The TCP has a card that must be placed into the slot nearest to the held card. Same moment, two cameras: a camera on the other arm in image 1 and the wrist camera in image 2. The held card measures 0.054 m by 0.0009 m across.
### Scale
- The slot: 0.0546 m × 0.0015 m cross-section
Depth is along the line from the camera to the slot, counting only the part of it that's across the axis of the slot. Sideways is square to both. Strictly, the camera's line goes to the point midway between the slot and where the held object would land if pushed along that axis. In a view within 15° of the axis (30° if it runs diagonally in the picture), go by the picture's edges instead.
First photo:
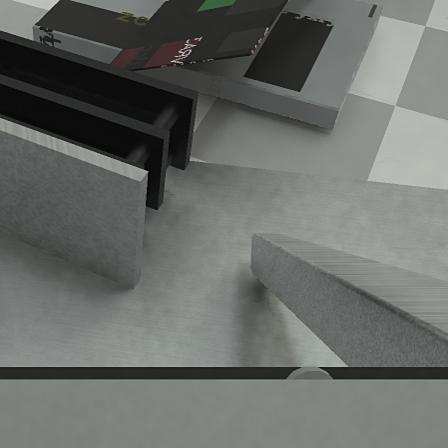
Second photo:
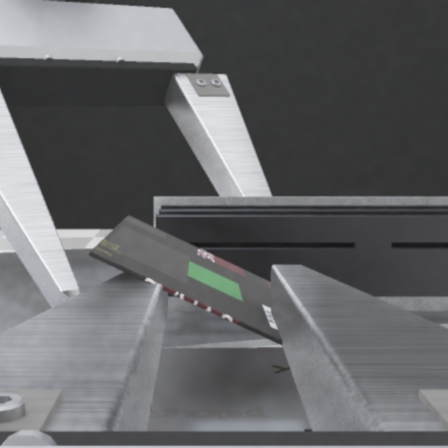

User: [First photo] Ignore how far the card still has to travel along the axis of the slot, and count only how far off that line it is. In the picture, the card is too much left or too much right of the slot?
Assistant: Too much right

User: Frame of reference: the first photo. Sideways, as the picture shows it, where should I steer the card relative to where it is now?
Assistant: Further left

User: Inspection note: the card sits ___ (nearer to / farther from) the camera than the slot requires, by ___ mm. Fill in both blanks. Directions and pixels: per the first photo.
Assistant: Nearer to, 10 mm

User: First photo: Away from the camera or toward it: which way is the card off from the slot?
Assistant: toward

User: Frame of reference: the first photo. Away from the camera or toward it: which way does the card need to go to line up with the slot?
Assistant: away
